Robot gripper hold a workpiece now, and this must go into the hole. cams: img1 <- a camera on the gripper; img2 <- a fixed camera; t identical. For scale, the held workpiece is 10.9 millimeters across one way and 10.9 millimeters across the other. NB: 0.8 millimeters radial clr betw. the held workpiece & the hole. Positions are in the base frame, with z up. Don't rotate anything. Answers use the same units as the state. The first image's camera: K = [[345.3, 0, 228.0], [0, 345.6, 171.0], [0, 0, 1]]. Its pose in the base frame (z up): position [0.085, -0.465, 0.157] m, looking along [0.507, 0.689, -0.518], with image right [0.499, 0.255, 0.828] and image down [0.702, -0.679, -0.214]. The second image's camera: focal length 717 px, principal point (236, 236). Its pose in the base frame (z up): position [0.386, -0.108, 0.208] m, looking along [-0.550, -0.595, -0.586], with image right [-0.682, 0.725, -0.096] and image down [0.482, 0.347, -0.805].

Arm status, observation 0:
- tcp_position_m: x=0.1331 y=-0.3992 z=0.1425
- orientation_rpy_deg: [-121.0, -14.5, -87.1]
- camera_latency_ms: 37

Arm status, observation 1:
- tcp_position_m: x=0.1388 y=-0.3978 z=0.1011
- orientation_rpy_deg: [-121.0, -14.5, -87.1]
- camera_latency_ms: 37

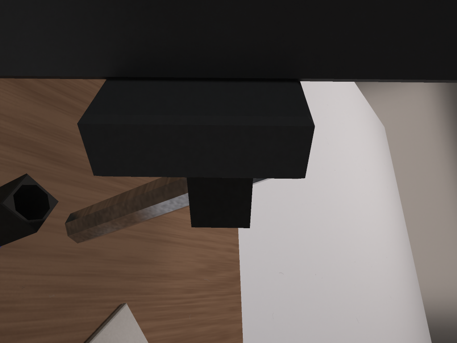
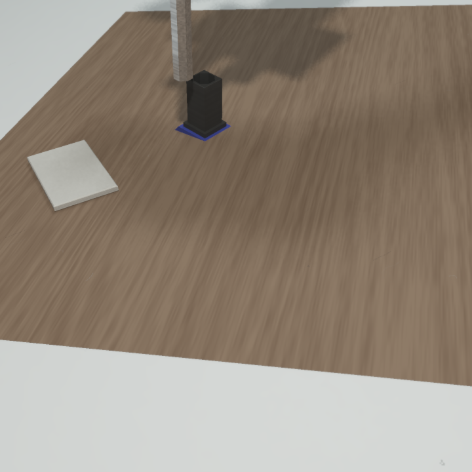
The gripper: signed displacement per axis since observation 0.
x=0.0057 y=0.0014 z=-0.0414
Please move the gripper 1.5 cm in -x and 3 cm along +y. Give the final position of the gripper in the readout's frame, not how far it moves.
x=0.1238 y=-0.3678 z=0.1011
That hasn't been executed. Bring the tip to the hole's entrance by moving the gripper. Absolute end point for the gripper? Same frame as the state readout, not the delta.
x=0.1226 y=-0.3981 z=0.0937
